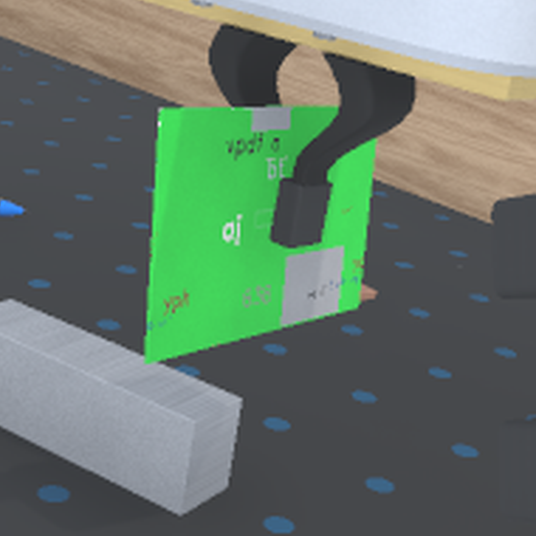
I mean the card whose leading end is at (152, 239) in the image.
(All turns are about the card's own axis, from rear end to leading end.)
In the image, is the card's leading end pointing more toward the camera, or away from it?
toward
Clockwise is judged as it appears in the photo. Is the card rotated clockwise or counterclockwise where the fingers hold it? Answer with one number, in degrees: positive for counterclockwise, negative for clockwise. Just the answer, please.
7.9
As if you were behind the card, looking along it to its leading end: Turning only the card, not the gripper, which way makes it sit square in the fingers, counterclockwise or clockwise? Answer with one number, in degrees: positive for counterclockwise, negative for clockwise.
7.9
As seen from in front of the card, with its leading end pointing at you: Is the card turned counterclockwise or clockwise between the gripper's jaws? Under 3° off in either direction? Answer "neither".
counterclockwise
